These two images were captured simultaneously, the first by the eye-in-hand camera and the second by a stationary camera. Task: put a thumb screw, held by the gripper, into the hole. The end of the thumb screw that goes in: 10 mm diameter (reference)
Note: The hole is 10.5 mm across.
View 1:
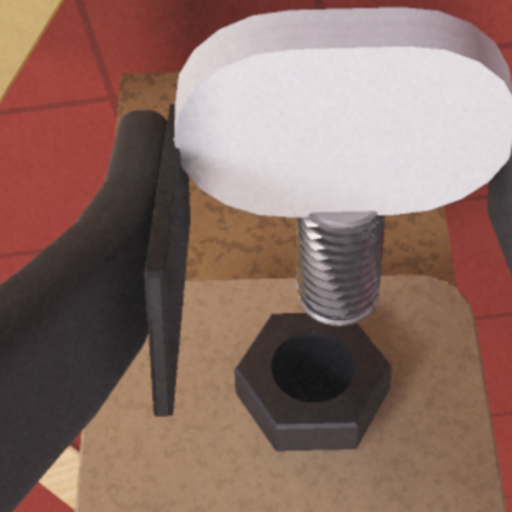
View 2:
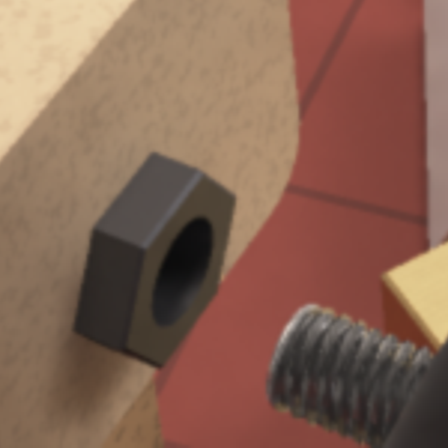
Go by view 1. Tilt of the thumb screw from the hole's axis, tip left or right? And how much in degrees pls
0°

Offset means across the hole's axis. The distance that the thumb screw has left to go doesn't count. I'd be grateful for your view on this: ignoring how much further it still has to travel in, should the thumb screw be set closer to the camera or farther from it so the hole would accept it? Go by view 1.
closer

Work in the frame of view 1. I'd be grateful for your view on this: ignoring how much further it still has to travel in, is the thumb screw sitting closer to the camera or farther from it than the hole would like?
farther
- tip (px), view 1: (338, 293)
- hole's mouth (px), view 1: (313, 366)
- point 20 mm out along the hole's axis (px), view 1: (314, 266)
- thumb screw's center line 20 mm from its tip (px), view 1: (342, 180)
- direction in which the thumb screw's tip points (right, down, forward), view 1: [0.02, 0.71, 0.70]
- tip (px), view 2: (292, 355)
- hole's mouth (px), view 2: (183, 271)
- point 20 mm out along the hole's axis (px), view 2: (377, 349)
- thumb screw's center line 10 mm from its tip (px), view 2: (391, 395)
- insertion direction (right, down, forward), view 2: [-0.90, -0.28, 0.35]
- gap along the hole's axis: 12.9 mm
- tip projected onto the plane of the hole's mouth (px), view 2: (167, 304)
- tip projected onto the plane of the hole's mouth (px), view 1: (335, 356)
